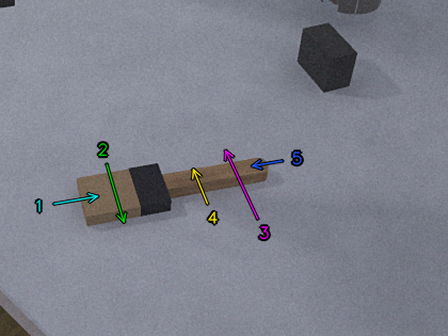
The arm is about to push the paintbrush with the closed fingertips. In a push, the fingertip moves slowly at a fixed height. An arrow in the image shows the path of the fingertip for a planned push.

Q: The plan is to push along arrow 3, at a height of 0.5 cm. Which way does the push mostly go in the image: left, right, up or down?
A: up

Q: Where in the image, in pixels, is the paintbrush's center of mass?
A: (159, 187)

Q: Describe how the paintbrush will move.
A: It slides, and turns counterclockwise by about 25° (seen from above).
